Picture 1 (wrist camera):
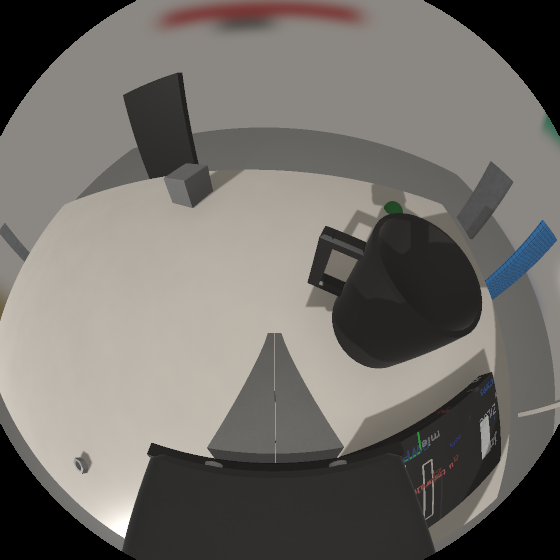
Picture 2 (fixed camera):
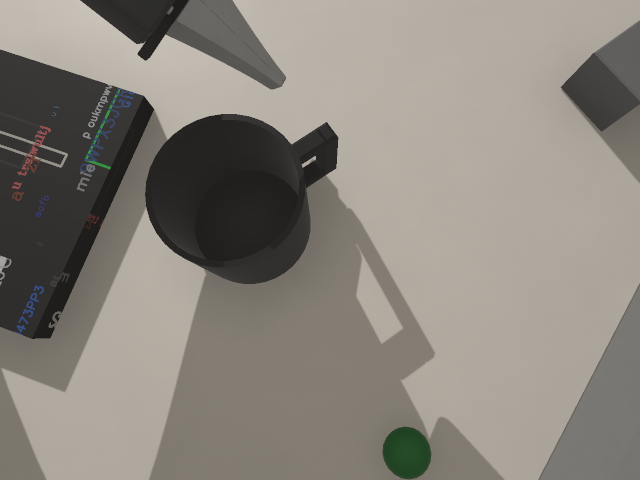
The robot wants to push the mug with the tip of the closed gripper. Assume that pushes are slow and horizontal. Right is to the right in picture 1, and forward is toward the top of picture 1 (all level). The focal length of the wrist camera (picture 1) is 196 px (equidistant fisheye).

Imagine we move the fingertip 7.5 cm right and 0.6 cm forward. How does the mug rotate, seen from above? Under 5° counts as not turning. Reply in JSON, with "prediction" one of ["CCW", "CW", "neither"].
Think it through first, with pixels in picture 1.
The push goes from (274, 341) to (383, 327).
In picture 1, it goes mostly right.
The center of mass is at (390, 300).
The push's line passes below the center of mass.
Pushing right, below the center of mass, turns it counterclockwise.
Answer: {"prediction": "CCW"}

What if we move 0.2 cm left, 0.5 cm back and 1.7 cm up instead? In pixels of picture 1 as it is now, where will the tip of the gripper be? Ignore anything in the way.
(270, 342)

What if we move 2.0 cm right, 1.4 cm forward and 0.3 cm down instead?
(305, 321)

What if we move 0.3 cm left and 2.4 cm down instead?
(270, 349)

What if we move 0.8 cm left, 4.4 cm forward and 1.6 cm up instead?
(262, 267)
